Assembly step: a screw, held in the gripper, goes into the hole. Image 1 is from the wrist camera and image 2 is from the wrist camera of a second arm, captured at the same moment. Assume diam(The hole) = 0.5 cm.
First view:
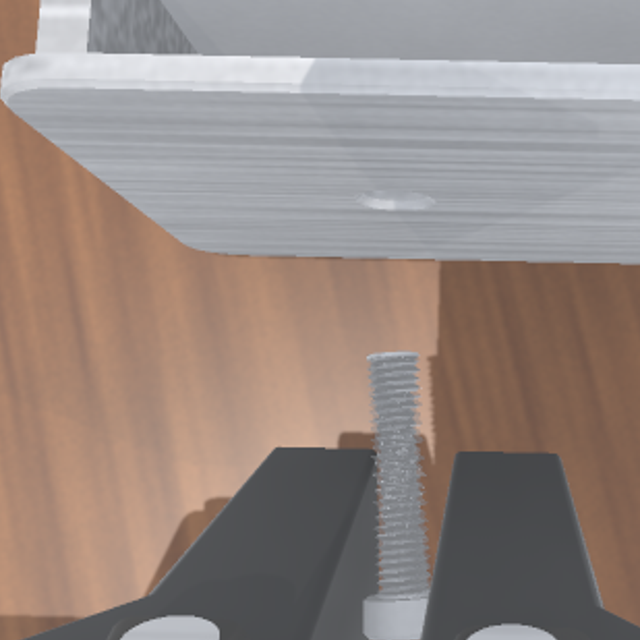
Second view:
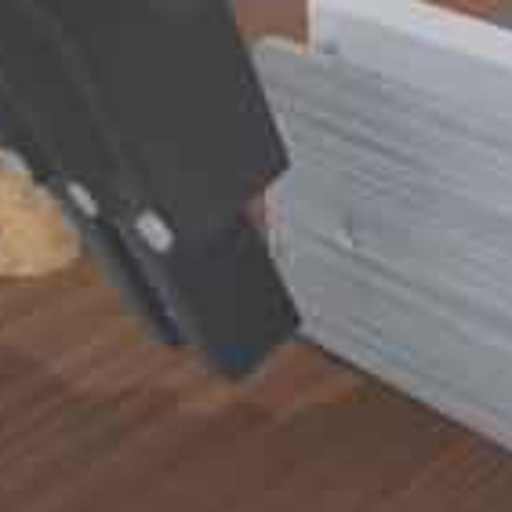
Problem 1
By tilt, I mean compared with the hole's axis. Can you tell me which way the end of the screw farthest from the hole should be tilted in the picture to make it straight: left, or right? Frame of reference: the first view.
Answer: Left
